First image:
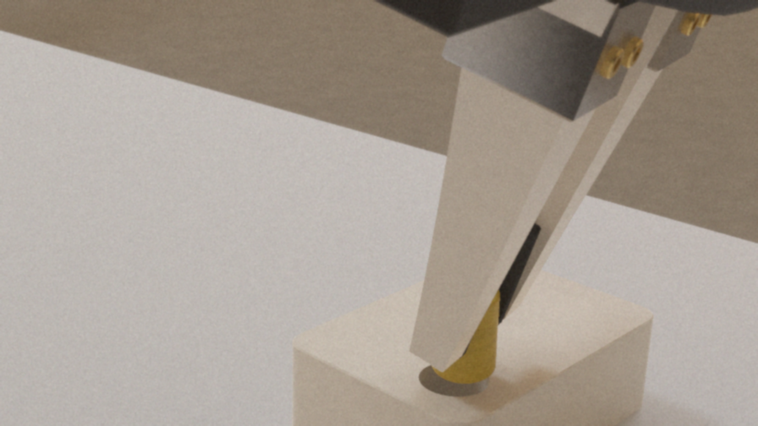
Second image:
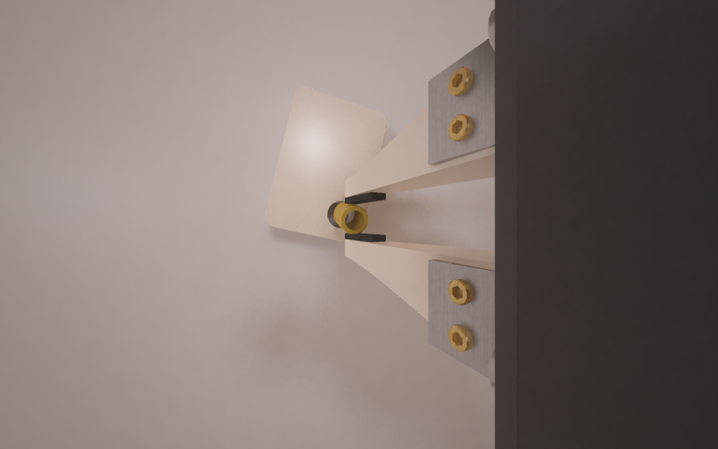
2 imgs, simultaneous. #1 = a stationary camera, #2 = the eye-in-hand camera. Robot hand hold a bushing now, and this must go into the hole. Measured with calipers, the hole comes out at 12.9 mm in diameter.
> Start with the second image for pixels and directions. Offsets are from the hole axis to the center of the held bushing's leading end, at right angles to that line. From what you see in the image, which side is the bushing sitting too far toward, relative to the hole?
The right
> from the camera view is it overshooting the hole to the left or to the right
to the right
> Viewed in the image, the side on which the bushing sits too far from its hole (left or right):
Right
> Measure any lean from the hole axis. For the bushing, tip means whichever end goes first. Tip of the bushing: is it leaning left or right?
Left.
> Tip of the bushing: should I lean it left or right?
Right.
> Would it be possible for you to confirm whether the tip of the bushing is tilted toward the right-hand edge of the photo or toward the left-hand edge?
It is tilted toward the left-hand edge.
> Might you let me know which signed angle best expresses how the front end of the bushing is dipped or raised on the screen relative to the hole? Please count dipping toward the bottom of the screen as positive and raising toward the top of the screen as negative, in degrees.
-10°
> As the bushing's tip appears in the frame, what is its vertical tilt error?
Tip tilted up
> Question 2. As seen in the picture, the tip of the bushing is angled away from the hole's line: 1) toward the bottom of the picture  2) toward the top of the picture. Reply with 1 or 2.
2
